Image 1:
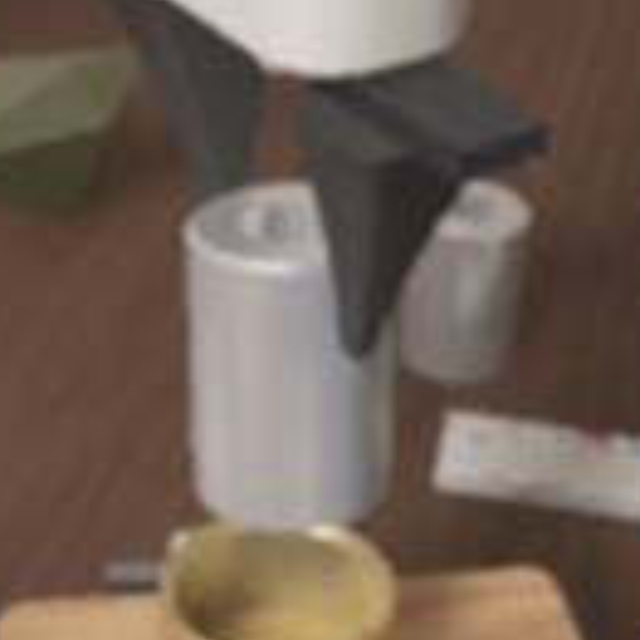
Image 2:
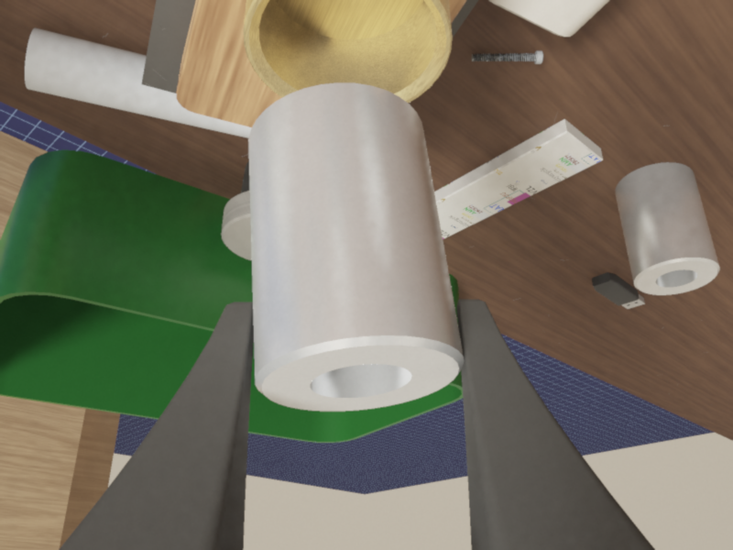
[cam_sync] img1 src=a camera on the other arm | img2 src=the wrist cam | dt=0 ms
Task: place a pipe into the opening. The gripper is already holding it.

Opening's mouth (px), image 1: (277, 583)
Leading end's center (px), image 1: (292, 478)
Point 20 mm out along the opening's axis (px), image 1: (282, 501)
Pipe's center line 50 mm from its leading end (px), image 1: (291, 228)
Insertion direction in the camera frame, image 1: [-0.06, 0.83, 0.55]
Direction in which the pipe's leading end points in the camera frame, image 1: [-0.01, 0.88, 0.48]
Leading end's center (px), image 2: (337, 145)
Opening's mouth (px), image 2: (348, 48)
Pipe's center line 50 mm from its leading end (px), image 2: (360, 375)
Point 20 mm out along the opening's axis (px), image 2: (347, 118)
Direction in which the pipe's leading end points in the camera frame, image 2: [-0.10, -0.89, 0.45]
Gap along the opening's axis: 26.4 mm
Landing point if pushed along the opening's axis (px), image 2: (338, 50)
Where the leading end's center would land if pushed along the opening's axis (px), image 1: (285, 588)
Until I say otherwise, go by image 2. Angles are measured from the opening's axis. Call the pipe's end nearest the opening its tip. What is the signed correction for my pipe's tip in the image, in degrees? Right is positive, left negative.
5.6°
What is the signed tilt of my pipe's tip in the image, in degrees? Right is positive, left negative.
-5.6°
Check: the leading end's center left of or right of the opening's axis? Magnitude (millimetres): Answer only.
Left, 2.1 mm
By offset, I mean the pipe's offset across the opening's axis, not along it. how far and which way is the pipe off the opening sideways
2.1 mm left
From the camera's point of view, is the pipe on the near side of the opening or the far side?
The far side.
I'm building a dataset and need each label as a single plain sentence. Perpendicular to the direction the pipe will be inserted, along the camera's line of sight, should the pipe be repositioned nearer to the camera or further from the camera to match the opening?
It should be repositioned nearer to the camera.
